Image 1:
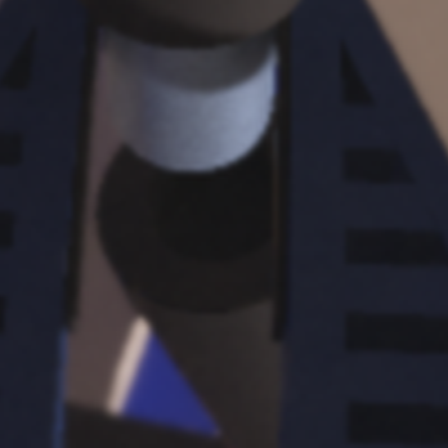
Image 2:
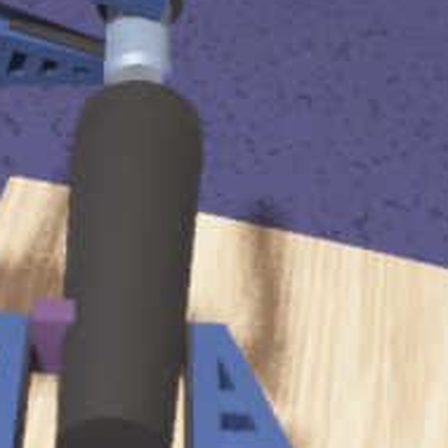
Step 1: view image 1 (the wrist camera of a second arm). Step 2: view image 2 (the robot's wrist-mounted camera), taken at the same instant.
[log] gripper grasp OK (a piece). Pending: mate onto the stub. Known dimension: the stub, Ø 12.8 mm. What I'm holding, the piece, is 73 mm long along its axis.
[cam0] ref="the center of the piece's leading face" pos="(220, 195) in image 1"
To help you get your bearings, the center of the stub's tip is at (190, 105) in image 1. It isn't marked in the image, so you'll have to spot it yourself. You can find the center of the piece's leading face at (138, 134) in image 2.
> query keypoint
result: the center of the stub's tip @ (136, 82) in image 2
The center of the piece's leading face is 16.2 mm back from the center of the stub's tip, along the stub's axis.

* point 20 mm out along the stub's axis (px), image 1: (190, 211)
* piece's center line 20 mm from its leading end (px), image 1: (262, 301)
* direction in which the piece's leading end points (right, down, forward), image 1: [-0.21, -0.55, -0.81]
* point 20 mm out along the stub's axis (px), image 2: (134, 159)
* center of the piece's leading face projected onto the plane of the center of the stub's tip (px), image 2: (140, 73)
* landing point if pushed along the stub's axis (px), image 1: (222, 108)
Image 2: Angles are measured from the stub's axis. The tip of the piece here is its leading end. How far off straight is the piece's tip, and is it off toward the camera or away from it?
13.6°, away from the camera
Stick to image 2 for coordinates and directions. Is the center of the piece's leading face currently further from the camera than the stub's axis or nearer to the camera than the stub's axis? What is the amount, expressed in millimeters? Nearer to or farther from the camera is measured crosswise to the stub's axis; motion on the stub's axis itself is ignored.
nearer, 2.5 mm
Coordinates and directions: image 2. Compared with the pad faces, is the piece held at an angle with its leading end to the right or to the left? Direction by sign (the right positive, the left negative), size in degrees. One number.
1.7
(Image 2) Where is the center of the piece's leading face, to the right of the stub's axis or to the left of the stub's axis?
right
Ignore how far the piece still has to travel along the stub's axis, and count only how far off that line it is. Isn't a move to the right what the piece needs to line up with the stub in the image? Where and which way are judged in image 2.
No
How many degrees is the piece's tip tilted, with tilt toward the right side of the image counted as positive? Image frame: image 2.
1.5°
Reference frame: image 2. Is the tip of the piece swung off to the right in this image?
Yes.
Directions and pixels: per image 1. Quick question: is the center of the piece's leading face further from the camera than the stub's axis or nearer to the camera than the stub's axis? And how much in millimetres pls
nearer, 0.2 mm
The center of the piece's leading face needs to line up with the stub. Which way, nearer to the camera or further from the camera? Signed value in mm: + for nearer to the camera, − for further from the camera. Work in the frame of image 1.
-0.2
